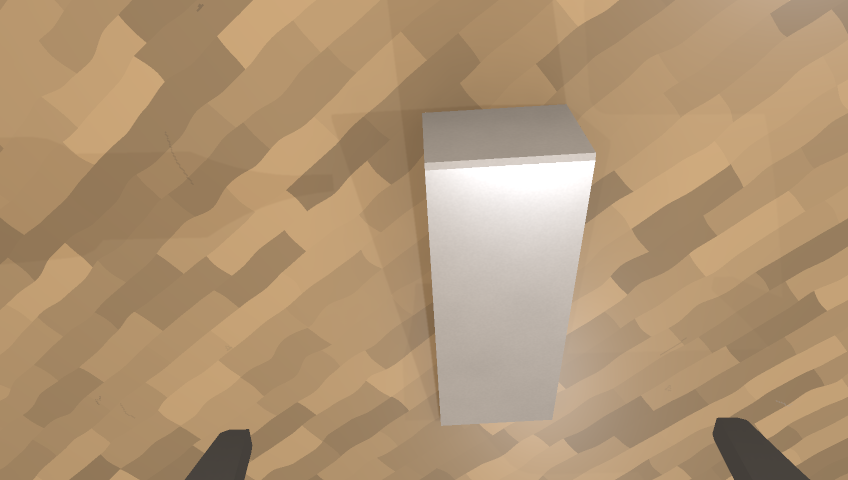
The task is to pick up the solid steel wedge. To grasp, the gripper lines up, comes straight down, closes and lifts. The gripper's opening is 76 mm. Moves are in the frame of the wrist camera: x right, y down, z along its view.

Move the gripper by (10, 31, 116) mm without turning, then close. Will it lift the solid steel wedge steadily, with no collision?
No

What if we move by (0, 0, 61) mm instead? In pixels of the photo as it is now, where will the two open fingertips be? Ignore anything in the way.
(312, 367) and (612, 360)
